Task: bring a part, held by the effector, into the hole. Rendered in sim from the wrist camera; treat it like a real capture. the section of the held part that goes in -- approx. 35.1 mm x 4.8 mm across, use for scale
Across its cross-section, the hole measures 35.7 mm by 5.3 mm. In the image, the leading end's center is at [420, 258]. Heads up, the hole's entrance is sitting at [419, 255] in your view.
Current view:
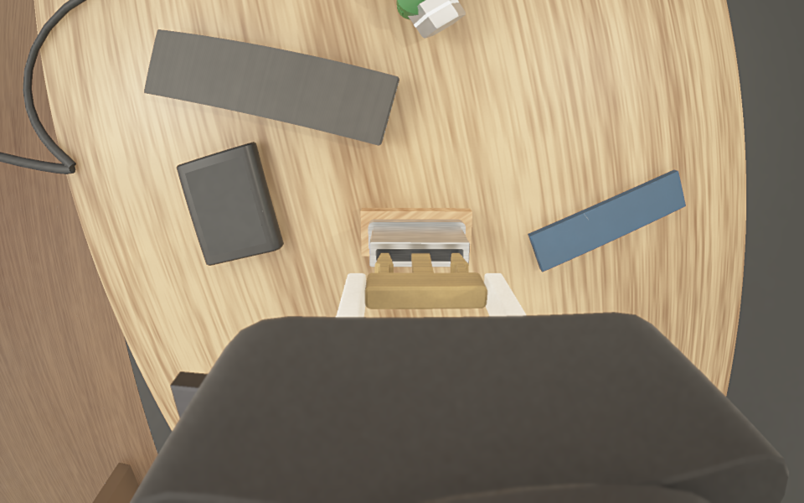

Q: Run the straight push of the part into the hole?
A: Yes. It's lined up and straight, so guide it straight in.

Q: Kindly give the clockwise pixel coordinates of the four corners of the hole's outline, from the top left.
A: [375, 248], [463, 248], [463, 261], [375, 261]

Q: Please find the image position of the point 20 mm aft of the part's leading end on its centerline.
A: [423, 277]

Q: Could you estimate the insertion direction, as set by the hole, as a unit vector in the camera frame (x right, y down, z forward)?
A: [-0.01, -0.31, 0.95]

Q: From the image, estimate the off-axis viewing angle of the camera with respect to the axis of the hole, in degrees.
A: 18.6

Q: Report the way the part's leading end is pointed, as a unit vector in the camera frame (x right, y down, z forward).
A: [-0.01, -0.31, 0.95]

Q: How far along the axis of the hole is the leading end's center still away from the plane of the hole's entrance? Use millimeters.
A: 4.5 mm

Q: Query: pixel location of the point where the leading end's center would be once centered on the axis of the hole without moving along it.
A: [420, 258]

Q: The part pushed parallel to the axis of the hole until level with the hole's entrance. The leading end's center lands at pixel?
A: [419, 255]
